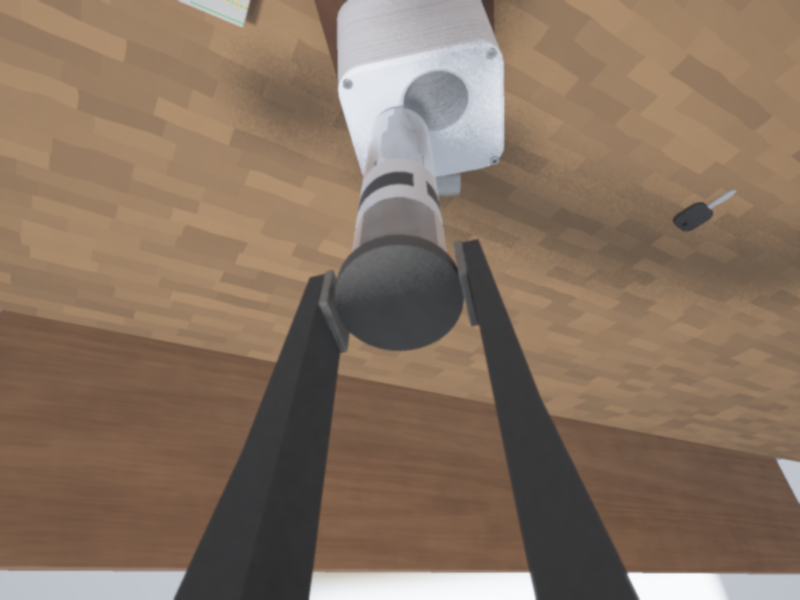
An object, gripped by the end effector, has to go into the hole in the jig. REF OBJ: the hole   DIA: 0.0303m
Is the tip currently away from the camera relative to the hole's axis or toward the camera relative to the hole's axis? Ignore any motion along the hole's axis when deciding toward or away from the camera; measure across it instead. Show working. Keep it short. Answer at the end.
Tip at (399, 137), hole at (436, 104)
Gap along the axis ≈ 8.9 mm
Pushed straight in, it lands at (398, 126)
Its miss has a component of 13.3 px away from the camera
Scale that way ≈ 1.89 px/mm
Offset = 13.3 / 1.89 = 7.0 mm
Answer: Away
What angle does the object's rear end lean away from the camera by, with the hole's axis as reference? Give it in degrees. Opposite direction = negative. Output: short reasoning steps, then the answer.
If it were straight, the object would be seen about 36° from end-on
It's seen about 18° from end-on
Its rear end leans 36 - 18 = 18° toward the camera, so its tip points away from the camera
Answer: -18
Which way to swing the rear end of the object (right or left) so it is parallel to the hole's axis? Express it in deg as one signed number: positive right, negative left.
1
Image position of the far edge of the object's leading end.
(404, 163)
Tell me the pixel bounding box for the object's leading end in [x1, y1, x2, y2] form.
[373, 110, 426, 163]
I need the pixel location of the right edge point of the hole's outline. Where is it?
(469, 98)
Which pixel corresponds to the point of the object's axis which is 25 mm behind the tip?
(399, 156)
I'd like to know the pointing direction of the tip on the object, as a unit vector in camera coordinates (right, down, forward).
[0.00, -0.58, 0.82]
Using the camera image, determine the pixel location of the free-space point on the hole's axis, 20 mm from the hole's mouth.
(441, 131)
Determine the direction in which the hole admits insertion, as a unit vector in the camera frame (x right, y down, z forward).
[-0.08, -0.80, 0.59]
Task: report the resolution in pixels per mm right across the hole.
2.2
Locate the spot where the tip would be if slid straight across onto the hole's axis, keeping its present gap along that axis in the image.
(438, 116)
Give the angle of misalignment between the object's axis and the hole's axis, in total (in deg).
19
